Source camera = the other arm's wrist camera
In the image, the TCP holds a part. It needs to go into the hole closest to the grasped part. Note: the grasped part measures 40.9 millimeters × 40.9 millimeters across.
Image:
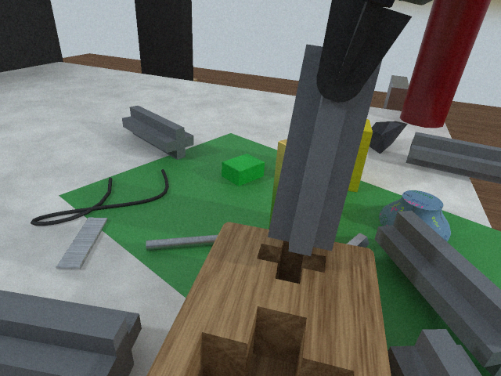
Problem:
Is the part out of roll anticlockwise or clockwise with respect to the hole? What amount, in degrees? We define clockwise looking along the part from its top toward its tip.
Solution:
anticlockwise, 4°
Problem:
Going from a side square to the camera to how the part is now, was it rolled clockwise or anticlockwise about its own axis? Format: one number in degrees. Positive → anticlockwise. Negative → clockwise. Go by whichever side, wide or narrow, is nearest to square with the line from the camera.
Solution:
5
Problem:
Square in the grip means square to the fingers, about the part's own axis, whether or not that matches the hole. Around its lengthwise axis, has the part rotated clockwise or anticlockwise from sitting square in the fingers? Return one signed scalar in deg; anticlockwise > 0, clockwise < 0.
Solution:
3
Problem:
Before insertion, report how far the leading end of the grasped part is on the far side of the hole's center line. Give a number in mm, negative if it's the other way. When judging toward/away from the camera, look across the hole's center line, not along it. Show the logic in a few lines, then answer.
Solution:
Tip at [299, 239], hole at [291, 257]
Gap along the axis ≈ 10.4 mm
Pushed straight in, it lands at [297, 251]
Its miss has a component of 6.5 px further from the camera
Scale that way ≈ 1.0 px/mm
Offset = 6.5 / 1.0 = 6.5 mm
Answer: 6.5
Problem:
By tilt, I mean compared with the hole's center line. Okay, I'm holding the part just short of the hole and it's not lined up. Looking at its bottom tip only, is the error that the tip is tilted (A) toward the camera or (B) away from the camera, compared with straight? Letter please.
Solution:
A
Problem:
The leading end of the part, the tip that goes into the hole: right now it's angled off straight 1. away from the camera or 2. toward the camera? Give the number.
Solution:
2
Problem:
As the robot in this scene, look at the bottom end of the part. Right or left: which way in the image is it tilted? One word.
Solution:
left
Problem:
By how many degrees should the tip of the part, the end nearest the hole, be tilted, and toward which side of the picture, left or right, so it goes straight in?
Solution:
3° to the right
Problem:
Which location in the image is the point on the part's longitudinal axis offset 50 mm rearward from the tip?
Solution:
[316, 165]
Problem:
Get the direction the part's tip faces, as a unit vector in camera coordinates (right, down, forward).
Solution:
[-0.16, 0.95, 0.28]
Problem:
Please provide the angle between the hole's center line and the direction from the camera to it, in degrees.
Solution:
49°
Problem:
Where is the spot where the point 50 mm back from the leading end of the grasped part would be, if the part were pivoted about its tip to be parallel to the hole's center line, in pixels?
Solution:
[310, 171]
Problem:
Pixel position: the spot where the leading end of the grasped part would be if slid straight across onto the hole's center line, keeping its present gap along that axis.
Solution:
[293, 245]
